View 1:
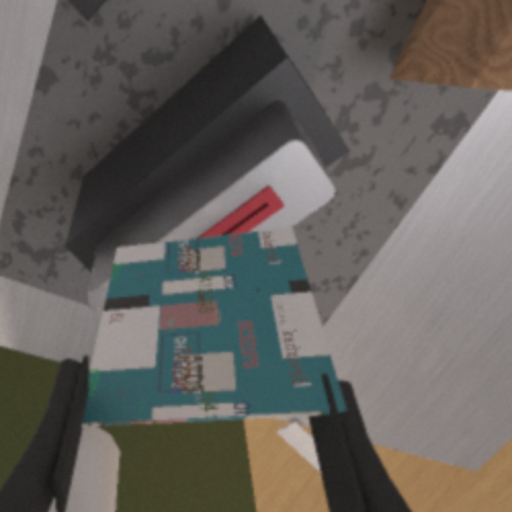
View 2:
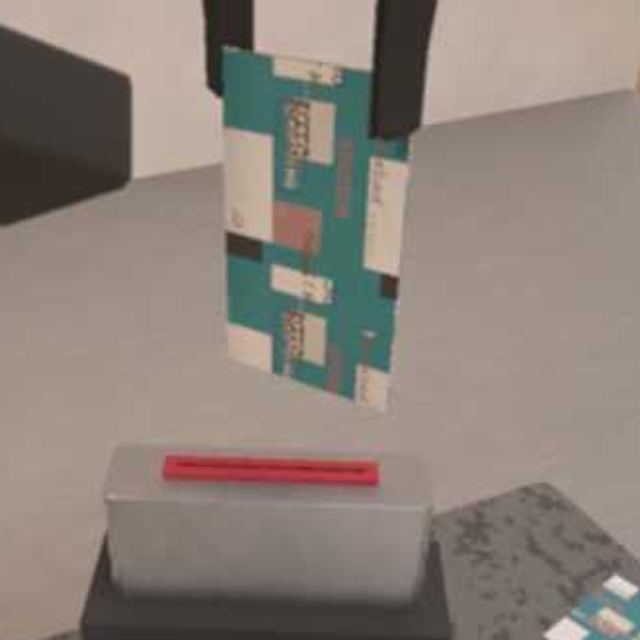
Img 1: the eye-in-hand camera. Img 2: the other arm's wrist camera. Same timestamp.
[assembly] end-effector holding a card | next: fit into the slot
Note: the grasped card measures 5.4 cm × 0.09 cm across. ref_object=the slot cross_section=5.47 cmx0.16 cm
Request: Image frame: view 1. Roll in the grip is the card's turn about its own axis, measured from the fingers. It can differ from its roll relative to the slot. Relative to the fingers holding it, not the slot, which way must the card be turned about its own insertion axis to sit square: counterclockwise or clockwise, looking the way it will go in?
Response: Clockwise

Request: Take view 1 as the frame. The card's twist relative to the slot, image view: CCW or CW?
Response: CW

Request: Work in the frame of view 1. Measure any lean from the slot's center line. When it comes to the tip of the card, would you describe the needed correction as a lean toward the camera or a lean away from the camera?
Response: Toward

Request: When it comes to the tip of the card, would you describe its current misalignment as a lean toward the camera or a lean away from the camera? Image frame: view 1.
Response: Away

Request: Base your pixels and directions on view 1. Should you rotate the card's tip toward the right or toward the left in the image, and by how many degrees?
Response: Toward the left, 2°

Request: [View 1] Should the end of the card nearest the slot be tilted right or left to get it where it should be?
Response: left

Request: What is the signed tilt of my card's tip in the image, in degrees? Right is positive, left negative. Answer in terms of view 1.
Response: 2°

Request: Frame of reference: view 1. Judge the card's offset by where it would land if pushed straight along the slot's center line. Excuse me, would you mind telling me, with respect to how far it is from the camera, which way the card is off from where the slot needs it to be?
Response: Too near the camera

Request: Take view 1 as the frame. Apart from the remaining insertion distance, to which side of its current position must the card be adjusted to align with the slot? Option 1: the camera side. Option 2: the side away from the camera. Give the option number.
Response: 2

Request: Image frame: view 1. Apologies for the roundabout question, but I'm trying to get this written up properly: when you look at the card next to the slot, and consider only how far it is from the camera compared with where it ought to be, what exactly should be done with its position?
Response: Move it farther from the camera
